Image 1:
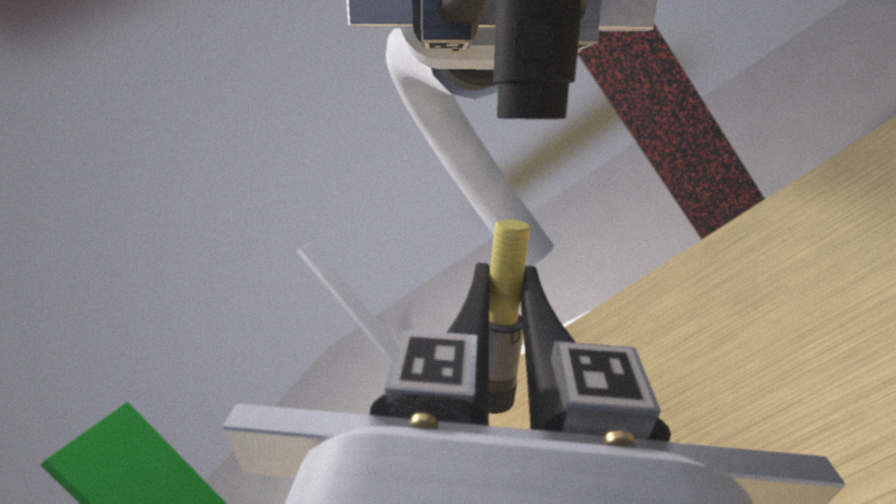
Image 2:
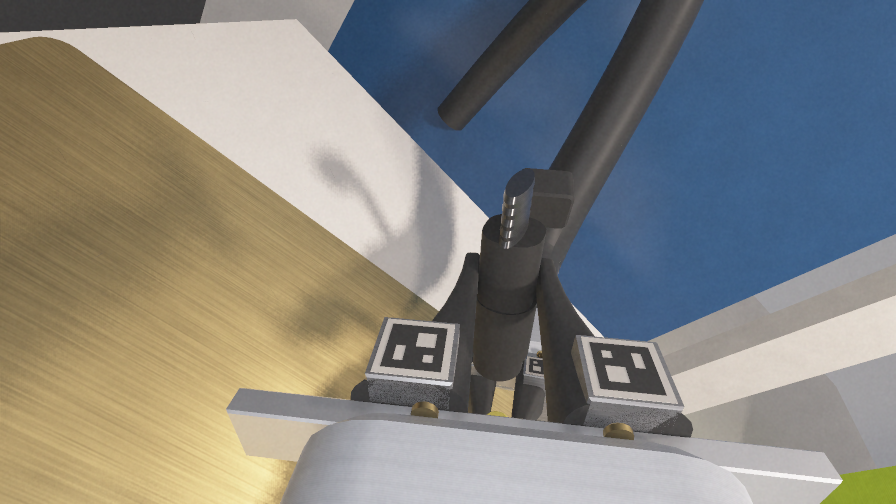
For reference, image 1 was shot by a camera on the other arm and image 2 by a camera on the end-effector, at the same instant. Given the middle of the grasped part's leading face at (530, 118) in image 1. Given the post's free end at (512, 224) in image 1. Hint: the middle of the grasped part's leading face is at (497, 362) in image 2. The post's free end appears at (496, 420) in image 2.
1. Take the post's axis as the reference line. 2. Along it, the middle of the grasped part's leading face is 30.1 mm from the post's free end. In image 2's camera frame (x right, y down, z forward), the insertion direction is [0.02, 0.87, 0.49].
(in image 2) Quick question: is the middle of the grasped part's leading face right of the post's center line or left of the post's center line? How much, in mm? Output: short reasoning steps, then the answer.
Leading end at (497, 362), post at (496, 420)
Gap along the axis ≈ 30.1 mm
Pushed straight on, it lands at (494, 416)
Its miss has a component of 2.8 px left
Scale that way ≈ 2.51 px/mm
Offset = 2.8 / 2.51 = 1.1 mm
Answer: Left, 1.1 mm

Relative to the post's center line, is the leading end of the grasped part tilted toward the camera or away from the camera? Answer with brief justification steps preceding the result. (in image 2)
Leading end at (497, 362)
50 mm back along its center line: (511, 248)
If it were straight, that would be at (503, 242)
The difference has a component of 4.8 px toward the camera
At about 1.56 px/mm, that's 4.8 / 1.56 = 3.1 mm
Its back end leans asin(3.1 / 50) = 4° that way, so its leading end points away from the camera
Answer: Away

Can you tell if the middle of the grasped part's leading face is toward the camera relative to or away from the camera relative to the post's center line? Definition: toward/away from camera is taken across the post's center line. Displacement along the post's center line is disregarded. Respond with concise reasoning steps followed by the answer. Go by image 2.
Image 2: leading end at (497, 362), post at (496, 420)
Image 1: leading end at (530, 118), post at (512, 224)
Let g be the gap along the axis, d the offset away from image 2's camera, and s the offset to the right in image 2
s ≈ -1.1 mm
In image 2 it looks 20.0 mm out along the axis: 0.62 g + 0.78 d = 20.0
In image 1 it looks 28.2 mm out along the axis: 0.95 g - 0.31 d - 0.05 s = 28.2
Solving: g = 30.2 mm, d = 1.7 mm
Answer: Away

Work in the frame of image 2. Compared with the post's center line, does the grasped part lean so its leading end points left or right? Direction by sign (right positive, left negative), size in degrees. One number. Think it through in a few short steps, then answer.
Leading end at (497, 362)
50 mm back along its center line: (511, 248)
If it were straight, that would be at (503, 242)
The difference has a component of 8.2 px right
At about 3.31 px/mm, that's 8.2 / 3.31 = 2.5 mm
Its back end leans asin(2.5 / 50) = 3° that way, so its leading end points left
Answer: -3

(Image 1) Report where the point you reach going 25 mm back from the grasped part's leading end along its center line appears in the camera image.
(538, 10)

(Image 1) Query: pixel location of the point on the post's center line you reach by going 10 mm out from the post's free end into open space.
(516, 191)

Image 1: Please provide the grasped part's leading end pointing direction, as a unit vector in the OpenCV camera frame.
[0.00, 0.94, 0.33]

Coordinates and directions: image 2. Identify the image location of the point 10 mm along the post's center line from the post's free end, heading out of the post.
(497, 403)

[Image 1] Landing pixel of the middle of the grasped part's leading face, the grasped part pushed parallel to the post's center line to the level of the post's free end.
(517, 226)

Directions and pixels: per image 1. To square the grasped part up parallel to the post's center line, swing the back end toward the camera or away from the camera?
Toward

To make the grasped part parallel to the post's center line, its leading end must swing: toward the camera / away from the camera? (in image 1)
Away

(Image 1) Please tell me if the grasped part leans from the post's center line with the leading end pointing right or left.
Right

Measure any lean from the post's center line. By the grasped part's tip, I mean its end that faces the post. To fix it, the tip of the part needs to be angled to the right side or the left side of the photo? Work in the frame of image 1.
It needs to be angled to the left side.
